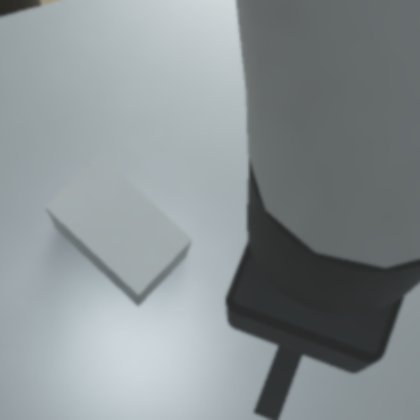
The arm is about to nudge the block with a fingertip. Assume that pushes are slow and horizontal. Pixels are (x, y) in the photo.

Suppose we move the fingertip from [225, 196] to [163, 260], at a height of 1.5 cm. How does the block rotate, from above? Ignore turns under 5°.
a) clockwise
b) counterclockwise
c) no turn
a
